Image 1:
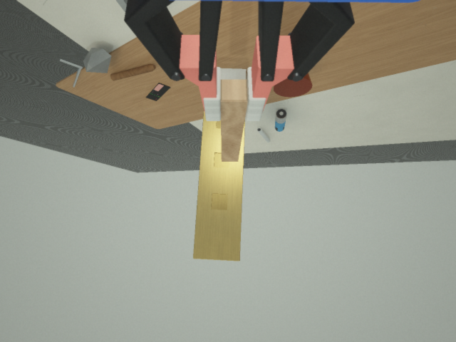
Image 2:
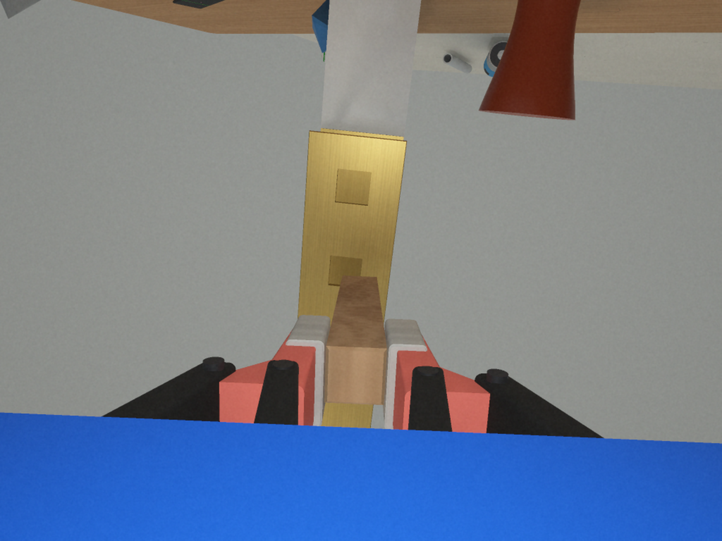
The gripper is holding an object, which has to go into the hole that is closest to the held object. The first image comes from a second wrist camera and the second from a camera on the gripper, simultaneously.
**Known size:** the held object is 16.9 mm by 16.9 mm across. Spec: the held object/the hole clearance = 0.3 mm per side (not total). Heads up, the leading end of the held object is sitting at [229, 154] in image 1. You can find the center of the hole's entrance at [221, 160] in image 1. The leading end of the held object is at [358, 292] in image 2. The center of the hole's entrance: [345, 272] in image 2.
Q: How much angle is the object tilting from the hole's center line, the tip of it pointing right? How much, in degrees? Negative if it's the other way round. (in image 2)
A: -1
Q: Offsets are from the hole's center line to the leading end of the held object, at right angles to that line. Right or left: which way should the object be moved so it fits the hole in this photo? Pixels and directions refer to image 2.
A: left
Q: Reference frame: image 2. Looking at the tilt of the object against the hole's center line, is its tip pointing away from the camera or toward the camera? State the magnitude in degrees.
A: 8° away
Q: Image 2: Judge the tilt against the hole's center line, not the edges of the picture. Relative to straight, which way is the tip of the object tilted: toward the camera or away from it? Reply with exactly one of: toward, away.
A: away
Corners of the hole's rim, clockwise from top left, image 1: [214, 152], [229, 153], [229, 168], [213, 167]
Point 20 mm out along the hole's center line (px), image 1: [221, 155]
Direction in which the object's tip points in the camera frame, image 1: [-0.02, 0.33, 0.94]
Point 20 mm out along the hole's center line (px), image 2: [341, 284]
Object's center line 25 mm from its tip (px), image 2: [358, 305]
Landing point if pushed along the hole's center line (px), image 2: [361, 274]
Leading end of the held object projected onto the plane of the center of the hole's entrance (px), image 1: [229, 160]
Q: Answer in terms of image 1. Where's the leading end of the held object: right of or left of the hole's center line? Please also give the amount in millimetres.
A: 9 mm right
